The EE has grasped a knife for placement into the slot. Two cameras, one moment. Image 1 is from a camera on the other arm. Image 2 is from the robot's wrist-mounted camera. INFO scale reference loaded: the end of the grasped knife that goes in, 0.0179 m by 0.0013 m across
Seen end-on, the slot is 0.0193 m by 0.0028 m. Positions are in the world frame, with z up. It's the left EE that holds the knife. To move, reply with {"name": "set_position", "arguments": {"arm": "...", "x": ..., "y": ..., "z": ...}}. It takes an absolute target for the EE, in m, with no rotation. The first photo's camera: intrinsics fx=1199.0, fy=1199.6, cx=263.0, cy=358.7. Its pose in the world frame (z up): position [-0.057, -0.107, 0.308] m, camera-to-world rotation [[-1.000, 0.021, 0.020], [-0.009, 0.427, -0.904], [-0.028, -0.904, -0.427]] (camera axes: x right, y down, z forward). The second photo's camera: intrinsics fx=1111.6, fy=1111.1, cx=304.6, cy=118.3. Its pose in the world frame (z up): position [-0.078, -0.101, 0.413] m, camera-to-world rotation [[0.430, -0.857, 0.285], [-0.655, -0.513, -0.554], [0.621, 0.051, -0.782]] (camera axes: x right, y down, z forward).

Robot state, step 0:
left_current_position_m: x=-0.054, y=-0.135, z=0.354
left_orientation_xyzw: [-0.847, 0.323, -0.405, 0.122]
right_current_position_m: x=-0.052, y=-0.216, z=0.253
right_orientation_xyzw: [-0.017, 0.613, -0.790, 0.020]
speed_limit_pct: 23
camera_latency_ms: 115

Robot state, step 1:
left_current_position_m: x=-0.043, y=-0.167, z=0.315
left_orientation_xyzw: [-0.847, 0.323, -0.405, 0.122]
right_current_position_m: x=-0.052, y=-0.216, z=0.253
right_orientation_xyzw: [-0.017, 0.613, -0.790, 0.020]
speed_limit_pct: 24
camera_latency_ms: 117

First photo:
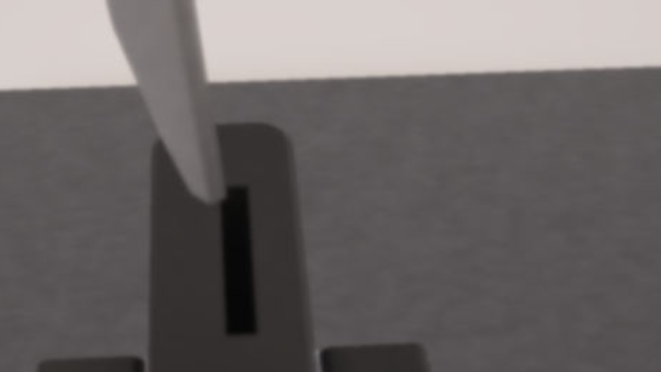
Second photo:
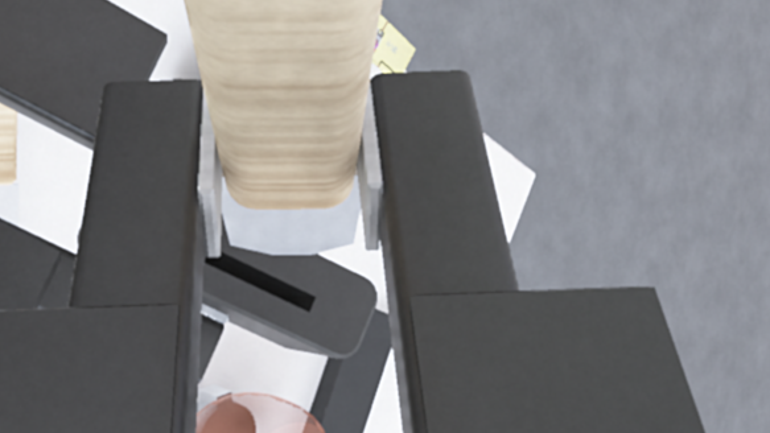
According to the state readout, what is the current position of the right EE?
x=-0.052, y=-0.216, z=0.253
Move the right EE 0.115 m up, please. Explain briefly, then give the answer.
Now at x=-0.052, y=-0.216, z=0.253
Move by x=0.000, y=0.000, z=0.115
x: -0.052 + 0.000 = -0.052
y: -0.216 + 0.000 = -0.216
z: 0.253 + 0.115 = 0.368
Final answer: {"name": "set_position", "arguments": {"arm": "right", "x": -0.052, "y": -0.216, "z": 0.368}}
